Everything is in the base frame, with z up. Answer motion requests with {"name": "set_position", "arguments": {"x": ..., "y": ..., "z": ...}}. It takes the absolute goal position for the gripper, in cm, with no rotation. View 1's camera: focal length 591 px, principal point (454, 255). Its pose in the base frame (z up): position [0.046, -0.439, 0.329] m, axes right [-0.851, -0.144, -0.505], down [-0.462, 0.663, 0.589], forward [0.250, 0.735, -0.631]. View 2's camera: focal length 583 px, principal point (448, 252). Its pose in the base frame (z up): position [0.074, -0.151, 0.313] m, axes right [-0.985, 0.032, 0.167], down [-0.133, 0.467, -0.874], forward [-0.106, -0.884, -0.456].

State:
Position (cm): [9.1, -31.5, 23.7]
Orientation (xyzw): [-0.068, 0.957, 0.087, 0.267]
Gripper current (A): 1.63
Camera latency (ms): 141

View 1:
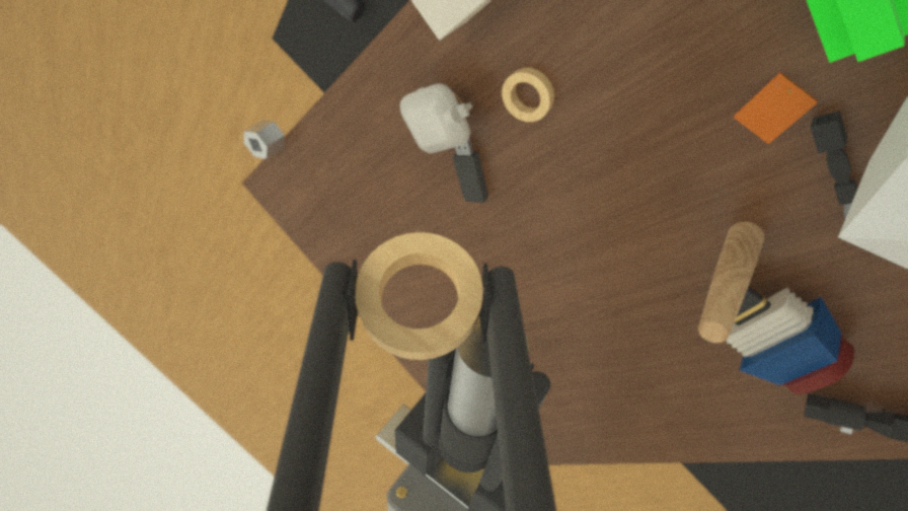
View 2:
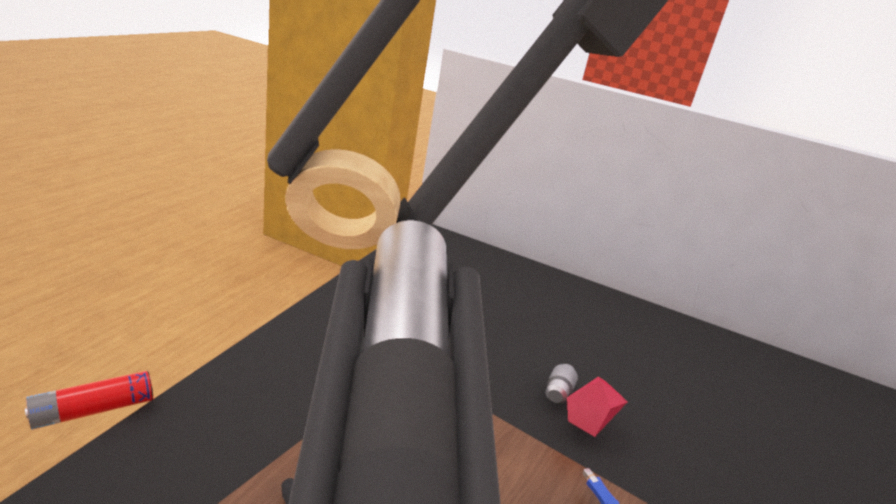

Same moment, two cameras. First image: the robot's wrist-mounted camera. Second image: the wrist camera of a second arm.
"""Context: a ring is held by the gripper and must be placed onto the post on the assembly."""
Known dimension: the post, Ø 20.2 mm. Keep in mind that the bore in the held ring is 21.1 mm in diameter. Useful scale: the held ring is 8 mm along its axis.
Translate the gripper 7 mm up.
{"name": "set_position", "arguments": {"x": 9.1, "y": -31.5, "z": 24.4}}
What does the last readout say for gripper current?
1.63 A
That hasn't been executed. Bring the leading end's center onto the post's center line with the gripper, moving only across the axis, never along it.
{"name": "set_position", "arguments": {"x": 6.9, "y": -31.6, "z": 23.3}}
